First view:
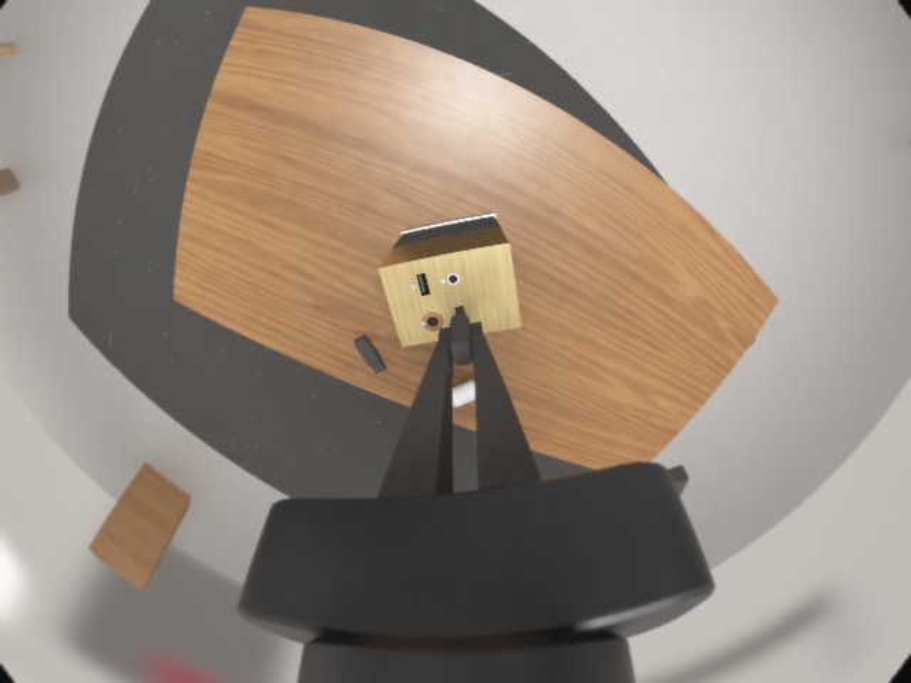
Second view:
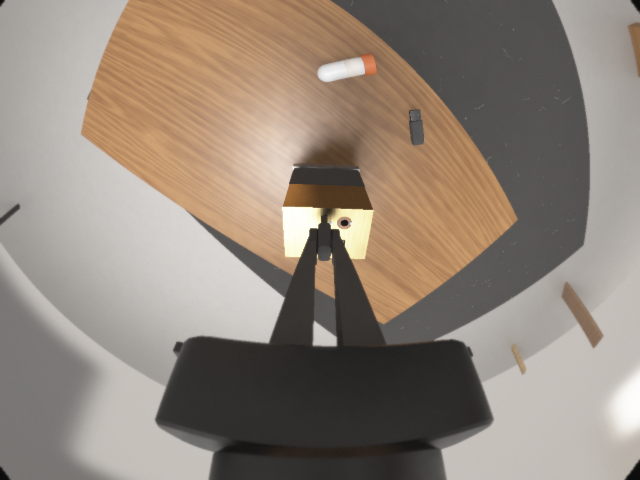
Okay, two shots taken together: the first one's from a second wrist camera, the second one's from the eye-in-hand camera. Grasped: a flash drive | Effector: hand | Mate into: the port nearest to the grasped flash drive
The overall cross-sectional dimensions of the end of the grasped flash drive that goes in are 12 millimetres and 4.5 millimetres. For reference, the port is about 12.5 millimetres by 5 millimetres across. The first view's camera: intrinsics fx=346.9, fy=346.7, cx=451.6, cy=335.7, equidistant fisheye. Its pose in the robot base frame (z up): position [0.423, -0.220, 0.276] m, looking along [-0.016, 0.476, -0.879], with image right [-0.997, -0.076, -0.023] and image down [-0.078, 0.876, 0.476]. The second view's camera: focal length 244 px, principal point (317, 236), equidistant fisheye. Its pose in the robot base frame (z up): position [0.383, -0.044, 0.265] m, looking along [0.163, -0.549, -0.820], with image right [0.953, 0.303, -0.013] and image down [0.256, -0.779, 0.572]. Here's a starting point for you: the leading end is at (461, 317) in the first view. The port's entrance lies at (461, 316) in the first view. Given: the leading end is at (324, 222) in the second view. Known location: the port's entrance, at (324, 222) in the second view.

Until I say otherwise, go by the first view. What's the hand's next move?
It's lined up and straight, so push it straight in.
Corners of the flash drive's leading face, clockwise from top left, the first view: (455, 308), (463, 306), (467, 325), (459, 327)
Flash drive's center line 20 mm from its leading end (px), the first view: (461, 334)
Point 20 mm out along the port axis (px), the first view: (461, 333)
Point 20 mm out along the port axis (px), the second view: (324, 236)
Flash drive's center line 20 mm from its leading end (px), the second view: (324, 236)
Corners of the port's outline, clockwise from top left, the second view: (321, 215), (327, 215), (326, 229), (320, 228)
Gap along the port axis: 0.2 mm
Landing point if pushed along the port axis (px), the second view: (324, 222)
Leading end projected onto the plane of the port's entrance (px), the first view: (461, 317)
